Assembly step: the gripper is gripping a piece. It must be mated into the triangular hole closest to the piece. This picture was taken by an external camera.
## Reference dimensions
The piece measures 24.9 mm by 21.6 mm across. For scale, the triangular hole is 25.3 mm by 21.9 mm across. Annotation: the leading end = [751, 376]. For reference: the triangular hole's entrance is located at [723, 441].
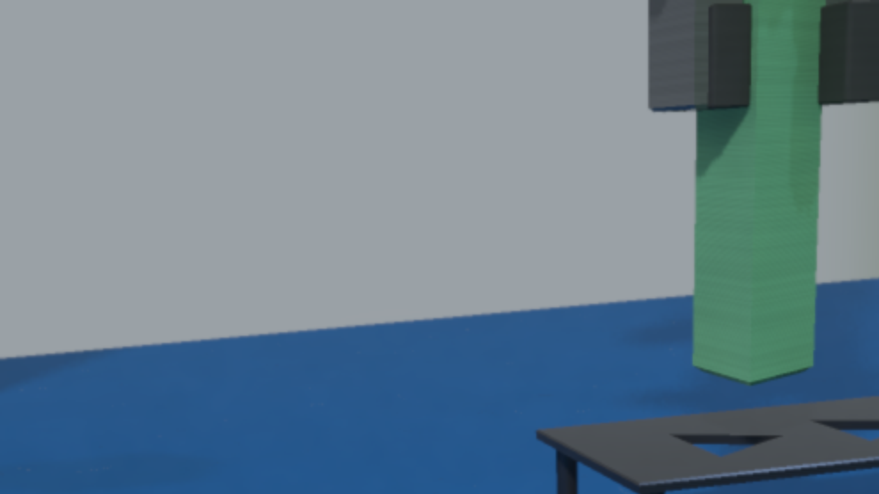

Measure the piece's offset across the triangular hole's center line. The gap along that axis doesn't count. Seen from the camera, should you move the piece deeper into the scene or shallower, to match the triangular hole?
Deeper
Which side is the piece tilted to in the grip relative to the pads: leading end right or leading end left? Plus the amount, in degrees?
1° left
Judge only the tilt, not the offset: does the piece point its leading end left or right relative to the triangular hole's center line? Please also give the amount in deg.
0°
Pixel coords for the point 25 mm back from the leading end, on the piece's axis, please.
[754, 255]
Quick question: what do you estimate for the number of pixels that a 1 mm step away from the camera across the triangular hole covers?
1.0
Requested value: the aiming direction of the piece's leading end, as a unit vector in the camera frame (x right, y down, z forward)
[0.04, 0.97, 0.23]
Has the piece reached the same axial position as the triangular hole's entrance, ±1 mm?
no
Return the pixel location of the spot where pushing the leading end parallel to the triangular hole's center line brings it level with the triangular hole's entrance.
[750, 451]
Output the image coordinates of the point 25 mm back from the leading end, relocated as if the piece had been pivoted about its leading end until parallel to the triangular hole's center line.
[753, 255]
